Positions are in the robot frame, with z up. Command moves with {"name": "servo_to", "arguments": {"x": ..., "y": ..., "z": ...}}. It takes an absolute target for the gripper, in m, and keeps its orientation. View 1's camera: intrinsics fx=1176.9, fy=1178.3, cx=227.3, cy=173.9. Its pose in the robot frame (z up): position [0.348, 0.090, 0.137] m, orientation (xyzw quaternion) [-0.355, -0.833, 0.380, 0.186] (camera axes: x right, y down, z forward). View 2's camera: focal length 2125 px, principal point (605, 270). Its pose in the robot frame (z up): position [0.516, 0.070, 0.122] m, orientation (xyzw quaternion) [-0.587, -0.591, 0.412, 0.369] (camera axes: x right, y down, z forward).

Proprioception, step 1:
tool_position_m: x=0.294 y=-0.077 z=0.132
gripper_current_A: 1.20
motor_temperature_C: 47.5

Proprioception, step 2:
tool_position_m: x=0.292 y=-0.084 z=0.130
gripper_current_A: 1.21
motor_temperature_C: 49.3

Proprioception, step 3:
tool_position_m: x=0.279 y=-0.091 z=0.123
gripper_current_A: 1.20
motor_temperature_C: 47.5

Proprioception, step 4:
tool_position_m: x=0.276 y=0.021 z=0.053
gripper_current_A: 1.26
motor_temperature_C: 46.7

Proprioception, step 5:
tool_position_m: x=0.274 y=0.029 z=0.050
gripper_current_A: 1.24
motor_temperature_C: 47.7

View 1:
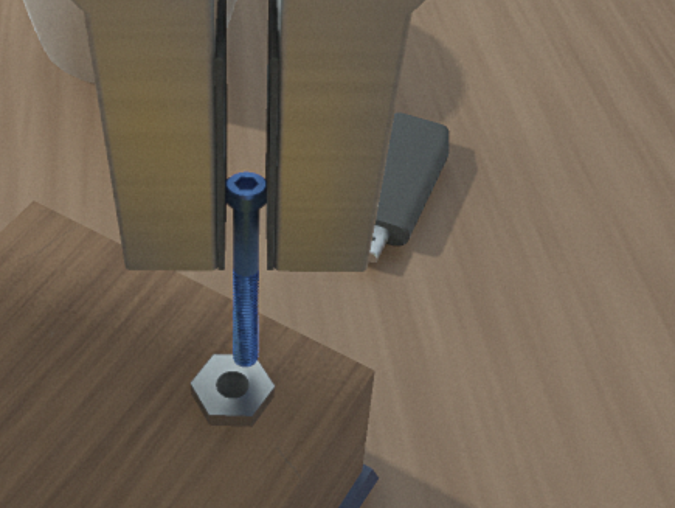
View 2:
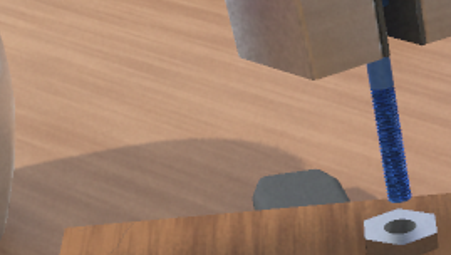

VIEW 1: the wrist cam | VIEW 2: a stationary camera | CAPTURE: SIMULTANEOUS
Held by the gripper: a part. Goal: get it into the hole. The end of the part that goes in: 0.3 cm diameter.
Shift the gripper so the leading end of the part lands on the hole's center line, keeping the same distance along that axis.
{"name": "servo_to", "arguments": {"x": 0.276, "y": 0.029, "z": 0.050}}
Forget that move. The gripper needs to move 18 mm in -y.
{"name": "servo_to", "arguments": {"x": 0.274, "y": 0.011, "z": 0.050}}
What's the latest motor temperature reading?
47.7 C
